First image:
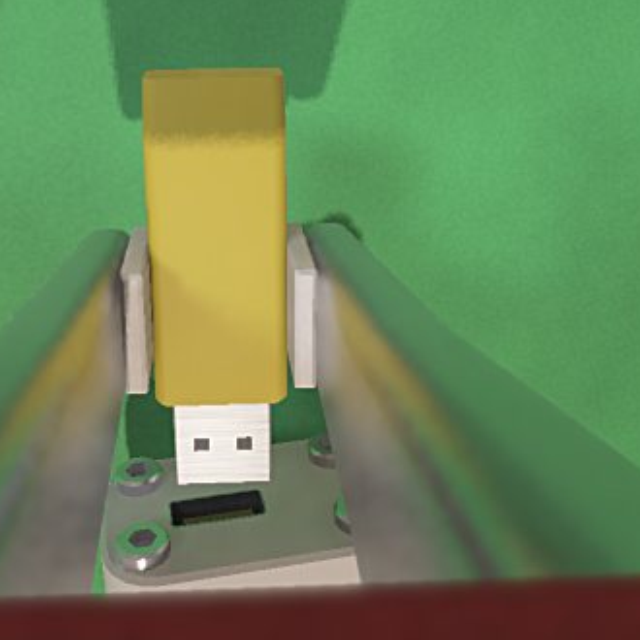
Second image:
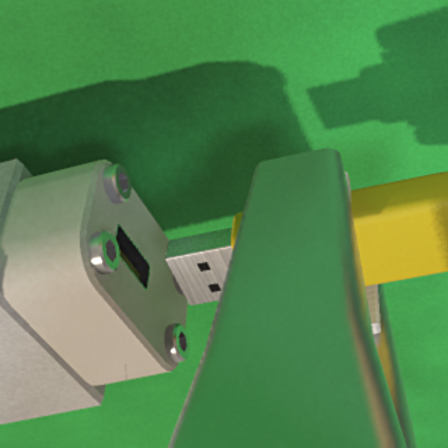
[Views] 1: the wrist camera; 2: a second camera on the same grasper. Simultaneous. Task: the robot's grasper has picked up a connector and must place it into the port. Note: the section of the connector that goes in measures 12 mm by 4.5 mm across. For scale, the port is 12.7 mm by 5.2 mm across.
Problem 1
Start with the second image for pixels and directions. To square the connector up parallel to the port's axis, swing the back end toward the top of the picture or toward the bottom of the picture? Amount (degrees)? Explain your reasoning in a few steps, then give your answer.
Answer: Leading end at (178, 273)
30 mm back along its center line: (351, 240)
If it were straight, that would be at (349, 236)
The difference has a component of 4.5 px toward the bottom of the picture
At about 6.19 px/mm, that's 4.5 / 6.19 = 0.7 mm
Its back end leans asin(0.7 / 30) = 1° that way, so its leading end points toward the top of the picture
=> Up, 1°
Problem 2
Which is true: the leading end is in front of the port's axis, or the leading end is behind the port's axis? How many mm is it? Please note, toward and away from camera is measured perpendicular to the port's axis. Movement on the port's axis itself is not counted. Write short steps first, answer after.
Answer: The second image: leading end at (178, 273), port at (132, 257)
The first image: leading end at (223, 472), port at (216, 508)
Let g be the gap along the axis, d the offset away from the second image's camera, and s the offset downward in the second image
s ≈ 4.3 mm
In the second image it looks 7.0 mm out along the axis: 0.91 g + 0.41 d - 0.01 s = 7.0
In the first image it looks 1.2 mm across the axis (right is positive): 0.71 d + 0.7 s = 1.2
Solving: g = 8.9 mm, d = -2.5 mm
=> In front, 2.5 mm
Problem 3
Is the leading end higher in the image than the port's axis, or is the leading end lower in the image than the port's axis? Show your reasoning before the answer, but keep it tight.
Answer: Leading end at (178, 273), port at (132, 257)
Gap along the axis ≈ 8.9 mm
Pushed straight in, it lands at (130, 283)
Its miss has a component of 25.3 px toward the bottom of the picture
Scale that way ≈ 5.84 px/mm
Offset = 25.3 / 5.84 = 4.3 mm
=> Lower
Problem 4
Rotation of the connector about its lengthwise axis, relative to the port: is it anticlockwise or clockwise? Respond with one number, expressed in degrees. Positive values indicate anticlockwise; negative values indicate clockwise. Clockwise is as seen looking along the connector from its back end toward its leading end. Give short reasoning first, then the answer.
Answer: Across its leading end, its midline runs from (165, 249) to (191, 296)
Matched to the port, that would run from (165, 252) to (191, 293)
So it's rolled about 7° clockwise
=> -7
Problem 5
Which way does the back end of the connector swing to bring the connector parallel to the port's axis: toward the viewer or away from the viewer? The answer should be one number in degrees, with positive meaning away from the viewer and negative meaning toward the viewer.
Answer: -1
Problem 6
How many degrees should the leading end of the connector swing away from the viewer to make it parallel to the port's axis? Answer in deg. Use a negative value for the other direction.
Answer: +1
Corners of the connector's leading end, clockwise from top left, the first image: (177, 464), (268, 460), (271, 482), (176, 485)
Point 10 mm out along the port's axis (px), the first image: (212, 444)
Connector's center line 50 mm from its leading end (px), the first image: (213, 87)
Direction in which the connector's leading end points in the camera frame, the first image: [0.02, 0.97, 0.25]
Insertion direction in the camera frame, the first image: [0.06, 0.96, 0.26]
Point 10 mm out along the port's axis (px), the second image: (185, 245)
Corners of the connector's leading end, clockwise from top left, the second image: (167, 239), (192, 286), (189, 306), (163, 259)
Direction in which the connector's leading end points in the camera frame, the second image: [-0.97, 0.21, 0.16]
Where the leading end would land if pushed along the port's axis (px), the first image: (227, 531)
